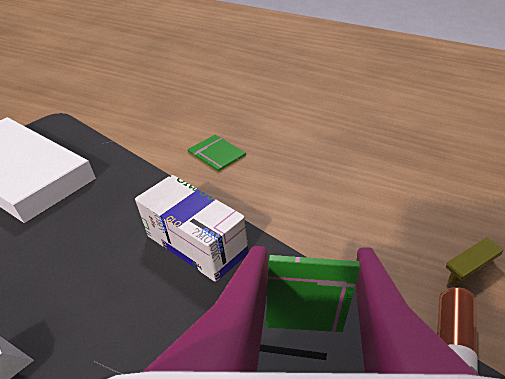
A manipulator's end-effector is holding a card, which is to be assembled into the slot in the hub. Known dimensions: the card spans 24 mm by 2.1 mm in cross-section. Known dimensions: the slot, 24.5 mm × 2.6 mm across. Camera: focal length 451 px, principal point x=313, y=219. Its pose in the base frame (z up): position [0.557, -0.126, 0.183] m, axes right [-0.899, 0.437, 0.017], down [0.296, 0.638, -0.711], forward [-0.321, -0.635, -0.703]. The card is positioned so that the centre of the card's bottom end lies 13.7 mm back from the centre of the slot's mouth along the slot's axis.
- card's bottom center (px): x=304, y=327
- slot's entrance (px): x=289, y=351
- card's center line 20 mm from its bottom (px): x=310, y=288
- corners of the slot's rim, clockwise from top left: x=254, y=343, x=327, y=353, x=326, y=360, x=252, y=350
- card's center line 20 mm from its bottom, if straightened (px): x=304, y=288
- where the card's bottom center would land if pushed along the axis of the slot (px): x=304, y=349
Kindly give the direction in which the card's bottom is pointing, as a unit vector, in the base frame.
[0.08, -0.03, -1.00]
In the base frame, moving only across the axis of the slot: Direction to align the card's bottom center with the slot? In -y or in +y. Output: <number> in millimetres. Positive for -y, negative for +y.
1.3
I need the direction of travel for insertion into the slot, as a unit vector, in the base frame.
[0.00, 0.00, -1.00]
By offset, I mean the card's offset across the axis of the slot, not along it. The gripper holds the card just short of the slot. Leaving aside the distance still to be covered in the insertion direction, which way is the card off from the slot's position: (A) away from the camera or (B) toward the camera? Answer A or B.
A
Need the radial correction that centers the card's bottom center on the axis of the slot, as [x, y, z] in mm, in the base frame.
[4.6, -1.3, 0.0]
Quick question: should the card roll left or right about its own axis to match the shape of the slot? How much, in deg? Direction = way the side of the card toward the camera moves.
8° left
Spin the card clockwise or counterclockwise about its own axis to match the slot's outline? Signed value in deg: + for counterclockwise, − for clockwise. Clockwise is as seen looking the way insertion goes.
-8
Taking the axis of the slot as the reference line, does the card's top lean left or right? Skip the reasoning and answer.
right
